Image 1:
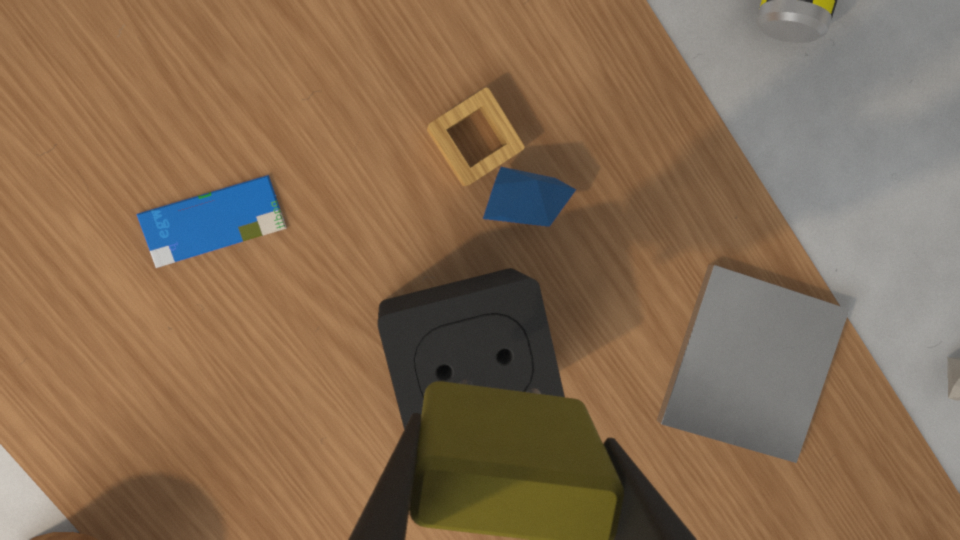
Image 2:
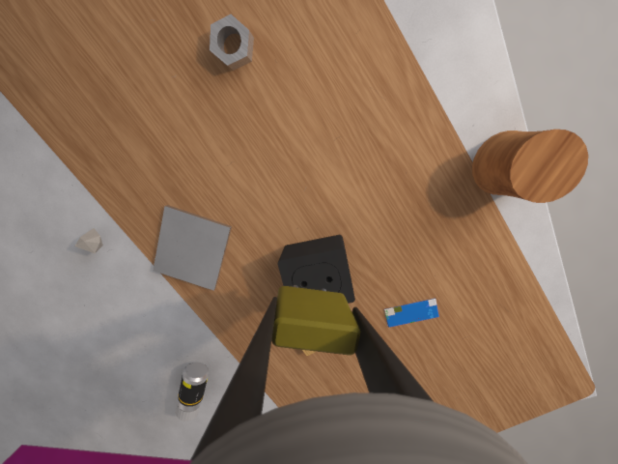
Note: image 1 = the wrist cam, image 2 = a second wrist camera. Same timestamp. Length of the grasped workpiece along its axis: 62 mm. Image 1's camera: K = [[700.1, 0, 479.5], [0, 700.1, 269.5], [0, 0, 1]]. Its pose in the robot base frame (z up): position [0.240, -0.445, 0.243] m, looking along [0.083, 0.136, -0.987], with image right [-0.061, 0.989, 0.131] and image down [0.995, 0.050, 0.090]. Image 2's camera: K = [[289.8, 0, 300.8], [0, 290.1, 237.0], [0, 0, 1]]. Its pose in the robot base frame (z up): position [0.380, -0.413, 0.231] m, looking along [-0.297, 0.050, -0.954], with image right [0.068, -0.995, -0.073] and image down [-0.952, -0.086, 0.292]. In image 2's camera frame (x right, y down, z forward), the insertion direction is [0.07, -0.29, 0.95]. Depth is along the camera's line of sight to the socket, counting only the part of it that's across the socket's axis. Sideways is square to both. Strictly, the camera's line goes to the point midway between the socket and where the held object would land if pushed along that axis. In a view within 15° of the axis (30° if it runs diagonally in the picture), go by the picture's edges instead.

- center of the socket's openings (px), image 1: (474, 364)
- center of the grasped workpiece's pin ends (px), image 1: (499, 390)
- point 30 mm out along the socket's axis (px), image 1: (489, 390)
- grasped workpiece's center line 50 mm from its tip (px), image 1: (513, 477)
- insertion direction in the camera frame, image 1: [-0.13, -0.09, 0.99]
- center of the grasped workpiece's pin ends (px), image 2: (309, 289)
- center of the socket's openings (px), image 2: (316, 282)
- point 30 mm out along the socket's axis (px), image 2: (315, 302)
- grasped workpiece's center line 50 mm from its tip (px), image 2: (314, 326)
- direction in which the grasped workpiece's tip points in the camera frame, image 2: [-0.03, -0.19, 0.98]
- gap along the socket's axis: 18.5 mm
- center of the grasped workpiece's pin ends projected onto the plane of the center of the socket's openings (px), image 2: (310, 277)
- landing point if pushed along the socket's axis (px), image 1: (489, 374)
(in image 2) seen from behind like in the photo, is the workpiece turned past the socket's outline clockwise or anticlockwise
clockwise
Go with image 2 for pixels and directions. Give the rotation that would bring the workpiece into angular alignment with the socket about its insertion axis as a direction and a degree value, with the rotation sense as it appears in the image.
anticlockwise 21.2 deg
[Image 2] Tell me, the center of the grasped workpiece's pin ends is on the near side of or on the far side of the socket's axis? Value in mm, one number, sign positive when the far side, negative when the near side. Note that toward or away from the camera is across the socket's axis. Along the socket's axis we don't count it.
-3.0
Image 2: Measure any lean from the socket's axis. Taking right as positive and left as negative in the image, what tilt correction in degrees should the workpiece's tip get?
5.5°
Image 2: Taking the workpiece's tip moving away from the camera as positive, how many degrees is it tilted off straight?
6.3°
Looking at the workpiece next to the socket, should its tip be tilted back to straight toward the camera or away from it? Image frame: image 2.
Its tip should be tilted back toward the camera.
